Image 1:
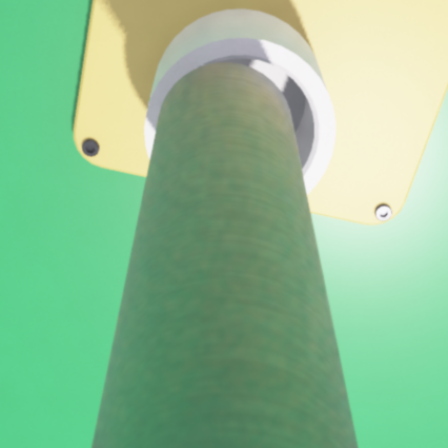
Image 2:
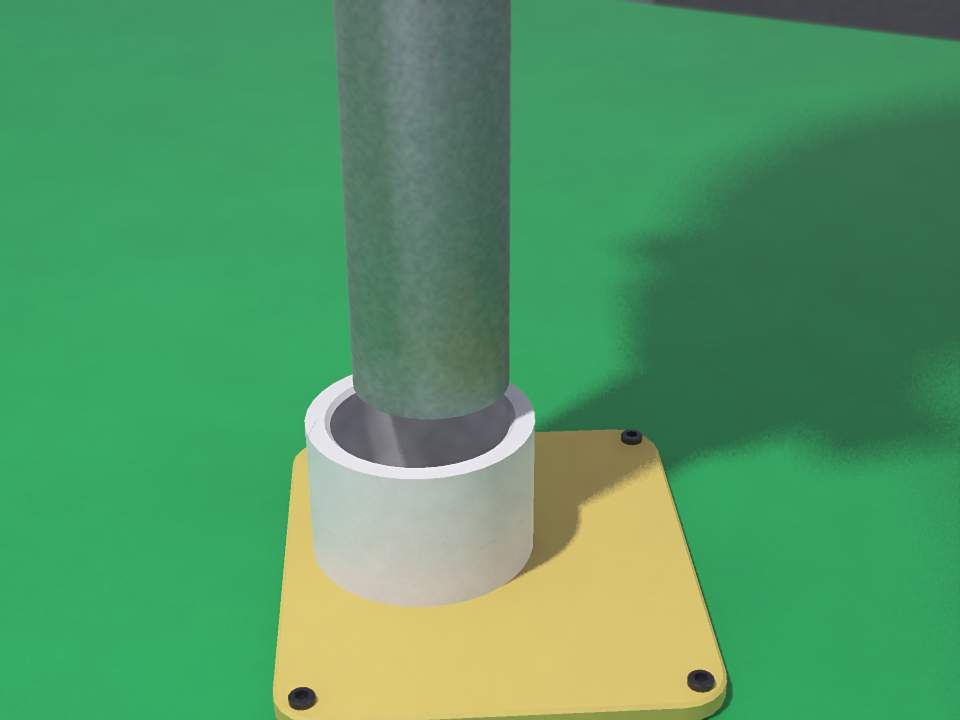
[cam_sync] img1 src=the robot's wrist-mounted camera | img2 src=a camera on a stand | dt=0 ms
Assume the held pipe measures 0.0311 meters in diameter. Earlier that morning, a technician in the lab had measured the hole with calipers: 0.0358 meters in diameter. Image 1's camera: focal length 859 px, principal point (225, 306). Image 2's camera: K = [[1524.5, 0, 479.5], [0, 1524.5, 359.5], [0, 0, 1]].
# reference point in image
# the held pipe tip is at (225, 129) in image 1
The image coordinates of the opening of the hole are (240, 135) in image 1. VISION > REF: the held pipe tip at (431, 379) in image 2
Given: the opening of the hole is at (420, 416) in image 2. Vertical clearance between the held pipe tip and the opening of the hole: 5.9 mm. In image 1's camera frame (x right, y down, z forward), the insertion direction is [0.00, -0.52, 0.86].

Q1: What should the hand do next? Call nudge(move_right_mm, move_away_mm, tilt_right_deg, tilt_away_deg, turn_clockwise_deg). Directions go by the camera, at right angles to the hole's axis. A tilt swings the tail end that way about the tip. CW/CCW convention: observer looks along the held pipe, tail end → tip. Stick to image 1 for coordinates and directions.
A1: nudge(3.5, 3.5, 0, 0, 0)
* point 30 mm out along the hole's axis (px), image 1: (242, 184)
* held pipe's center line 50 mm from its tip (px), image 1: (225, 224)
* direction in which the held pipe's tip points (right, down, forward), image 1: [0.00, -0.52, 0.86]
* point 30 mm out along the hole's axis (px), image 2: (416, 279)
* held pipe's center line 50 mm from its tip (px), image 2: (425, 141)
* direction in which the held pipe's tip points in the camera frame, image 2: [0.01, 0.88, 0.48]
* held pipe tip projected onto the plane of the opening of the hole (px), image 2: (431, 405)
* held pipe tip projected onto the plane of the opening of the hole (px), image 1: (225, 121)
